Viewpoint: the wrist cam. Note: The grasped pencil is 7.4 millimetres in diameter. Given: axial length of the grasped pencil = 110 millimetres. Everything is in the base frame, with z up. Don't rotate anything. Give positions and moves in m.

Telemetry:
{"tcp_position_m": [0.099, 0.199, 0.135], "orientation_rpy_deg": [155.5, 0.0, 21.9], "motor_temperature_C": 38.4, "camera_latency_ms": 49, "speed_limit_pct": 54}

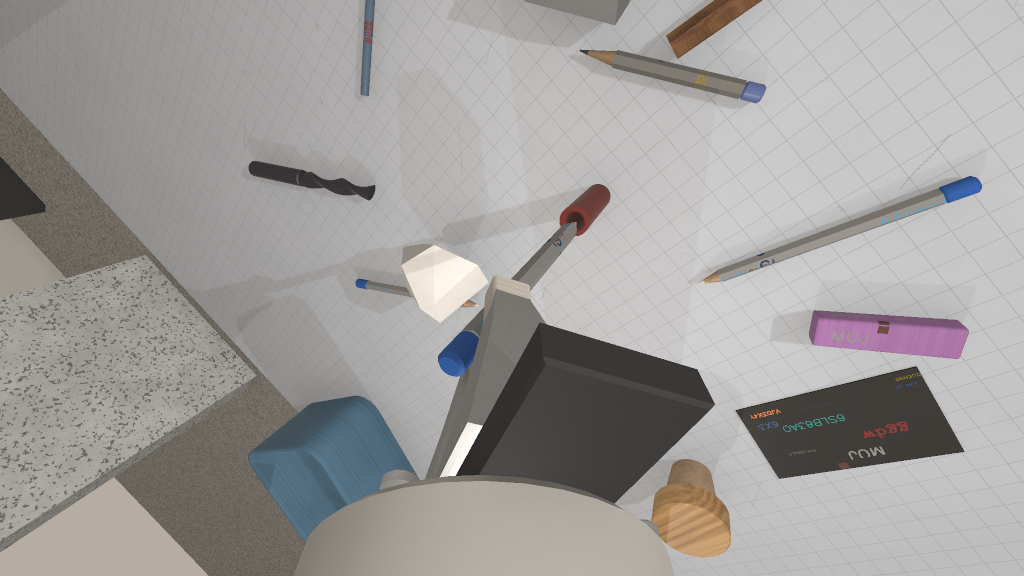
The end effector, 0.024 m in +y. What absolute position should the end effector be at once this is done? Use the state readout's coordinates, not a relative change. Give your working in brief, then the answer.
Now at [0.099, 0.199, 0.135]
Move by [0.000, 0.024, 0.000]
x: 0.099 + 0.000 = 0.099
y: 0.199 + 0.024 = 0.223
z: 0.135 + 0.000 = 0.135
=> [0.099, 0.223, 0.135]
